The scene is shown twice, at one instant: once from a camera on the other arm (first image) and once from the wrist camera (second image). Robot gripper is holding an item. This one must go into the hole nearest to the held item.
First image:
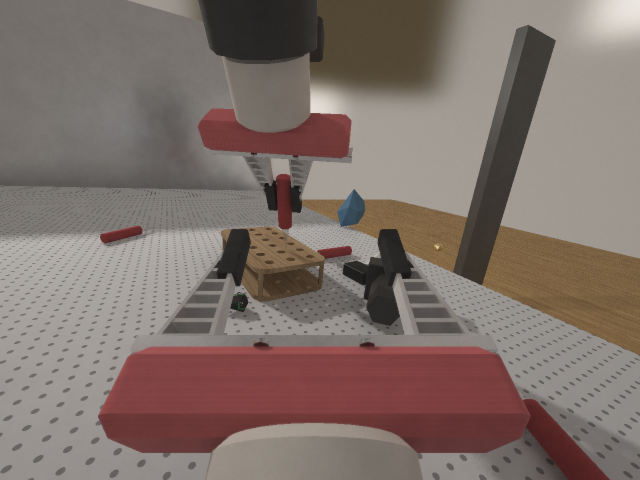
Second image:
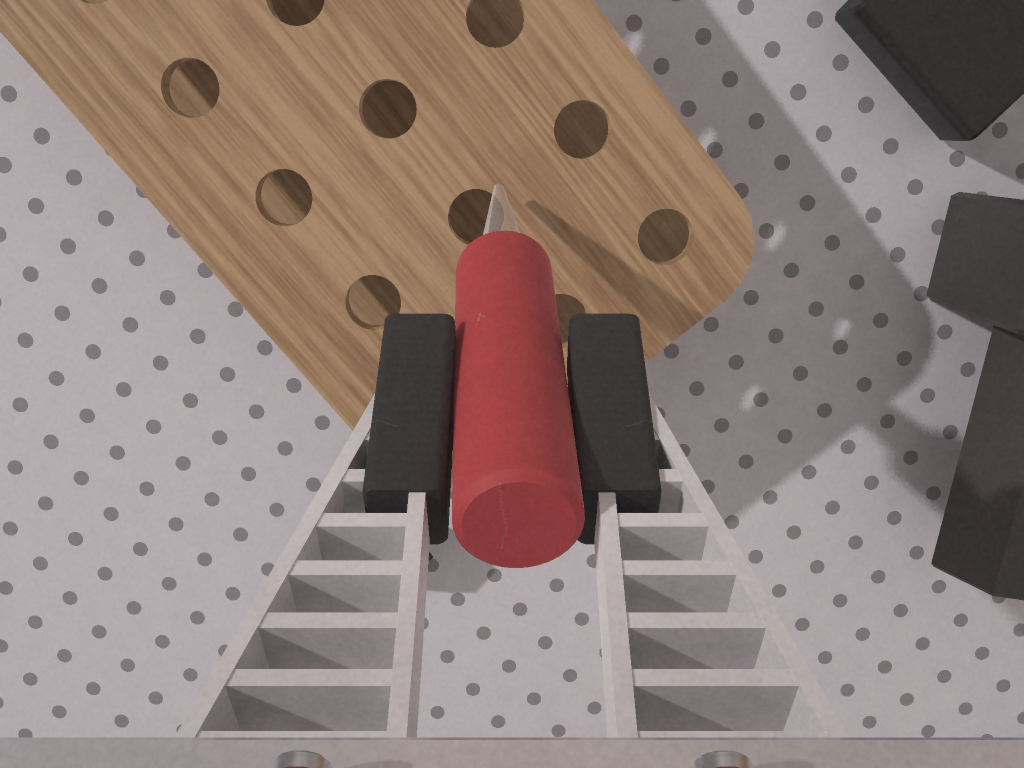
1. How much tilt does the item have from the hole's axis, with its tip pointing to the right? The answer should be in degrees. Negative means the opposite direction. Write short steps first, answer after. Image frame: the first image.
Tip at [285, 247]
50 mm back along its center line: [284, 209]
If it were straight, that would be at [288, 202]
The difference has a component of 3.2 px to the left
At about 0.98 px/mm, that's 3.2 / 0.98 = 3.3 mm
Its back end leans asin(3.3 / 50) = 4° that way, so its tip points to the right
=> 4
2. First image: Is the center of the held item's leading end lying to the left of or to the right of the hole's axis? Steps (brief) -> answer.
Tip at [285, 247], hole at [281, 251]
Gap along the axis ≈ 4.1 mm
Pushed straight in, it lands at [285, 250]
Its miss has a component of 4.5 px to the right
Scale that way ≈ 0.9 px/mm
Offset = 4.5 / 0.9 = 5.0 mm
=> right
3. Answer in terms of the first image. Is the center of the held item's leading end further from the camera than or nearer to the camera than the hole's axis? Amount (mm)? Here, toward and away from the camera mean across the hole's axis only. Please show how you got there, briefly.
Tip at [285, 247], hole at [281, 251]
Gap along the axis ≈ 4.1 mm
Pushed straight in, it lands at [285, 250]
Its miss has a component of 1.3 px further from the camera
Scale that way ≈ 0.3 px/mm
Offset = 1.3 / 0.3 = 4.3 mm
=> 4.3 mm further
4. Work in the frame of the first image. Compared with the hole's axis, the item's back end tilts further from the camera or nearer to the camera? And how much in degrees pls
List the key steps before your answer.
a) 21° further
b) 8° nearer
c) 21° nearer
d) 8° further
If it were straight, the item would be seen about 71° from end-on
It's seen about 50° from end-on
Its back end leans 71 - 50 = 21° nearer to the camera, so its tip points further from the camera
=> c
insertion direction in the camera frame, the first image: [-0.08, 0.95, 0.31]
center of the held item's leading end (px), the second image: [498, 188]
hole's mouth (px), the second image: [476, 217]
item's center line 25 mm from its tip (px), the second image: [502, 257]
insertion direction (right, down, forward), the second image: [-0.02, -0.23, 0.97]
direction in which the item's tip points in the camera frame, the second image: [-0.04, -0.57, 0.82]
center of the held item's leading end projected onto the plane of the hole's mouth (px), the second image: [498, 186]
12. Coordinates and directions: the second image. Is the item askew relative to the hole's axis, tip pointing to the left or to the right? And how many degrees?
1° left
